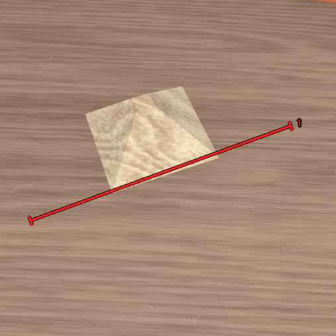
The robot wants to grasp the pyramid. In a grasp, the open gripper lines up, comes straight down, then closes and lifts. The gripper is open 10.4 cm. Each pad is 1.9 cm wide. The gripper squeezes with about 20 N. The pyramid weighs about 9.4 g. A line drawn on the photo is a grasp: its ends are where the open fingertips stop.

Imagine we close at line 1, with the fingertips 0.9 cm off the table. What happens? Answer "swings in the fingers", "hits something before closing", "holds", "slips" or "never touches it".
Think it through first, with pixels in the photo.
Open fingertips: (30, 220) and (290, 125)
Way in: clear.
Between the pads: nothing. They close 0.2 cm to the side of it.
Answer: never touches it
